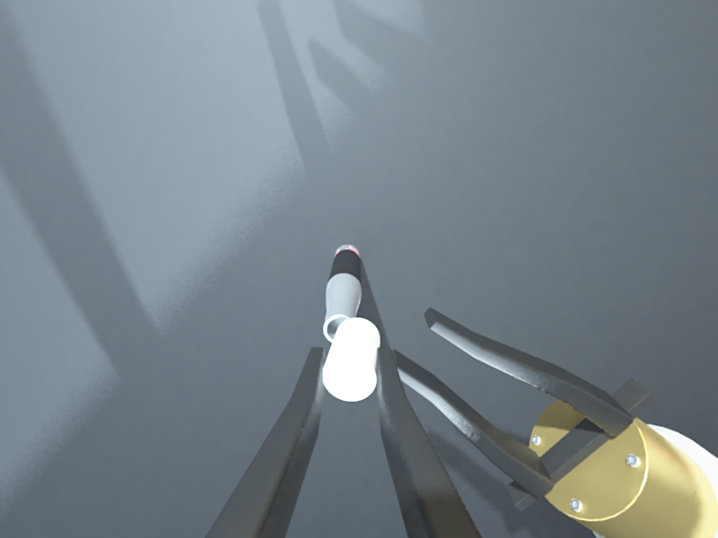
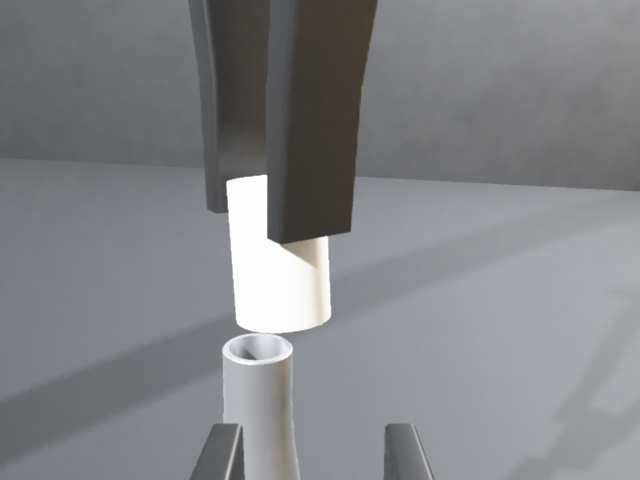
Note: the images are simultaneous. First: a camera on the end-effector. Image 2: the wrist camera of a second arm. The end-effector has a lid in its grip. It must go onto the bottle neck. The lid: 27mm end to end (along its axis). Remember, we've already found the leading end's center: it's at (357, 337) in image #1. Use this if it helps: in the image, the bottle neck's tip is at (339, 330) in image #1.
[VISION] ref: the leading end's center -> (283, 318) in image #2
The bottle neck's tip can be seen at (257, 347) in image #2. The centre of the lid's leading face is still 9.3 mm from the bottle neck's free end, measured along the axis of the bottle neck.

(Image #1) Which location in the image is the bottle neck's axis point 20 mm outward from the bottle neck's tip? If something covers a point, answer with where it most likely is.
(336, 354)
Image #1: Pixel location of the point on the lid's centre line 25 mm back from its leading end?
(349, 374)
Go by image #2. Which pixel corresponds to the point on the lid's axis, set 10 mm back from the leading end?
(281, 268)
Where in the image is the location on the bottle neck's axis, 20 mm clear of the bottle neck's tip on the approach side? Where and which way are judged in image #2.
(256, 255)
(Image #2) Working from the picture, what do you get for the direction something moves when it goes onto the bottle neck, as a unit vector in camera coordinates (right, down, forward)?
[-0.02, 0.96, 0.29]
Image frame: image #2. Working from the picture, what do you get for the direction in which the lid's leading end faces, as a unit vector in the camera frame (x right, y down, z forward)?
[0.05, 0.98, 0.20]
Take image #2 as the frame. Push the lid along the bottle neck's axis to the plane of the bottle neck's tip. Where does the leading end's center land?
(283, 361)
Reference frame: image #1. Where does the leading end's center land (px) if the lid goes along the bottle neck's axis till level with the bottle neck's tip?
(357, 327)
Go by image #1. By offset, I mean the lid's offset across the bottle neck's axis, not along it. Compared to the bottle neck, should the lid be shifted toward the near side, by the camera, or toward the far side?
Toward the far side, 1.8 mm.
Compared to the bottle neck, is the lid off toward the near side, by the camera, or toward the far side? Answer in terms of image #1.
Toward the near side, 1.8 mm.
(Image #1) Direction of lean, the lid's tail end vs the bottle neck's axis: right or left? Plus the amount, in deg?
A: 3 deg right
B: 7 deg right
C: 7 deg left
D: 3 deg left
C
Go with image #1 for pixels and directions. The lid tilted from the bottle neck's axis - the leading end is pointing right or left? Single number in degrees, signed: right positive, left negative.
+7
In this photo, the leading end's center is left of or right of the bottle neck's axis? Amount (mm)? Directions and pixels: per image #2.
Right, 5.3 mm
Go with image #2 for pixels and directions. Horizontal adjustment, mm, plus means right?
-5.3 mm
